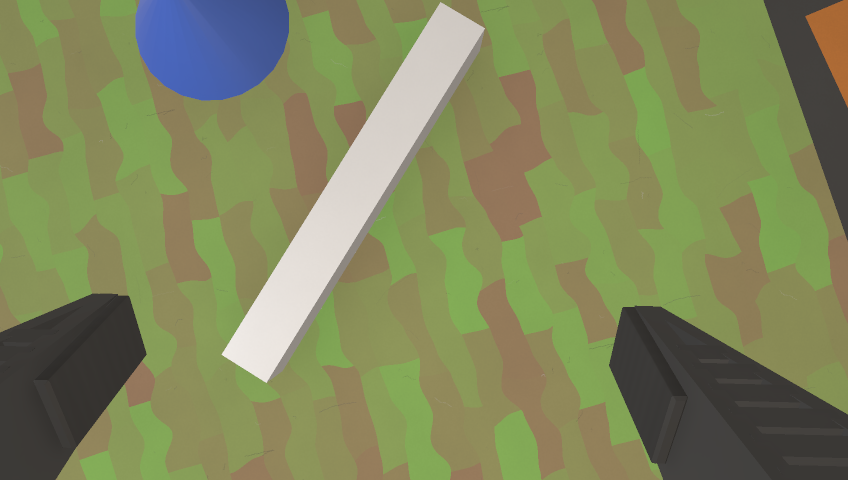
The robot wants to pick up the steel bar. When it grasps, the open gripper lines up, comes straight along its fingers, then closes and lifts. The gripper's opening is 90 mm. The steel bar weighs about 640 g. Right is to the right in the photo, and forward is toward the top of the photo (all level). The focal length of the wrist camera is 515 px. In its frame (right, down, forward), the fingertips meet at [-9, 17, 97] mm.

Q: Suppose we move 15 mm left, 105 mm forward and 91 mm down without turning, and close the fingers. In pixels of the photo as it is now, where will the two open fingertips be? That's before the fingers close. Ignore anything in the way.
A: [242, 14] and [483, 18]

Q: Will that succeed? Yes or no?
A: No
